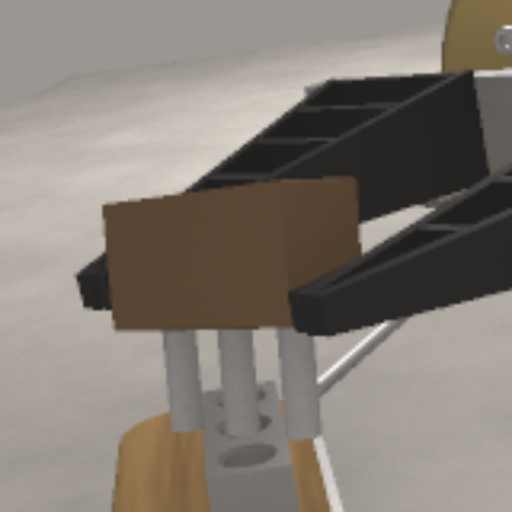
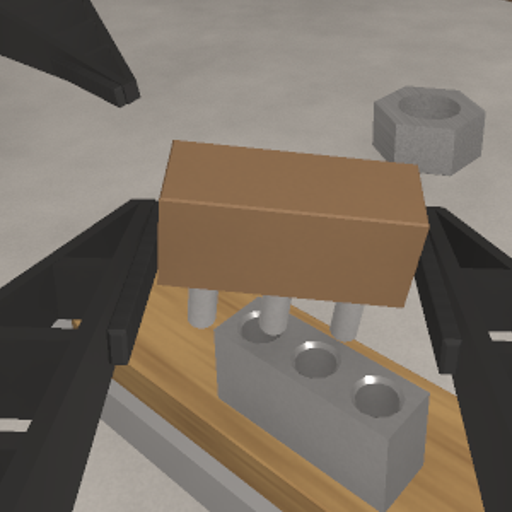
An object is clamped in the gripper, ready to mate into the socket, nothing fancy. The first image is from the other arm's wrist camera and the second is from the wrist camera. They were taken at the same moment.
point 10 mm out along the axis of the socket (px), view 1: (232, 358)
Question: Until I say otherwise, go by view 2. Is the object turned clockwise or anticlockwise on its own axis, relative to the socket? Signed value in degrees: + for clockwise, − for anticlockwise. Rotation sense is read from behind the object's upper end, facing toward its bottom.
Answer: -40
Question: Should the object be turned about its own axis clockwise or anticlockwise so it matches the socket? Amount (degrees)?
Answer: clockwise, 40°
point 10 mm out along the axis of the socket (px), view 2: (315, 310)
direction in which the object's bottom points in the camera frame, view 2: [-0.11, 0.80, 0.59]
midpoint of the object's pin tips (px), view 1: (243, 433)
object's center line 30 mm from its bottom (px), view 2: (293, 192)
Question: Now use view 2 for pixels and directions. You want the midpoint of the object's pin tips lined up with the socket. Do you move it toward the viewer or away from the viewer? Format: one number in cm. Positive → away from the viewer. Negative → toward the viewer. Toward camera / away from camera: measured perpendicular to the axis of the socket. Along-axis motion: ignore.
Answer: -0.6
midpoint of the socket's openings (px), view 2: (315, 359)
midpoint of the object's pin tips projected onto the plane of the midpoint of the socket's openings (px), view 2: (273, 333)
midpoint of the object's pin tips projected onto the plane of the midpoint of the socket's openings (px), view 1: (245, 448)
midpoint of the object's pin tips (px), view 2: (272, 323)
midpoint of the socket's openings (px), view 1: (243, 425)
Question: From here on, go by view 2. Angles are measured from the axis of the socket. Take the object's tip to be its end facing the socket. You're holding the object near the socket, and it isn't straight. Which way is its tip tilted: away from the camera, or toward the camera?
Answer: away
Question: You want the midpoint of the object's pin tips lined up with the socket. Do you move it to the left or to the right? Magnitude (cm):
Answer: right, 0.7 cm
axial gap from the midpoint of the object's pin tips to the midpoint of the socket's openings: 0.2 cm
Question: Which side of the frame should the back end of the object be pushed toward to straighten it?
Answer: Left
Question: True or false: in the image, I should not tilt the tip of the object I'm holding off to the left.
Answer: True
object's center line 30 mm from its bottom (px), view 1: (224, 209)
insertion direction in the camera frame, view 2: [0.02, 0.91, 0.41]
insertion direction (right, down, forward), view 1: [0.14, 0.93, 0.33]
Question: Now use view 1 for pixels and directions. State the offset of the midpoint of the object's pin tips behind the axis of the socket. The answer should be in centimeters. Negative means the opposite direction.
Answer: -0.9
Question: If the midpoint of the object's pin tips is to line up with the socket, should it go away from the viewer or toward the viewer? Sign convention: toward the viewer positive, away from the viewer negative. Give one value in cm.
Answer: -0.9
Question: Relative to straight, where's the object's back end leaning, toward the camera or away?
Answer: It's leaning away from the camera.
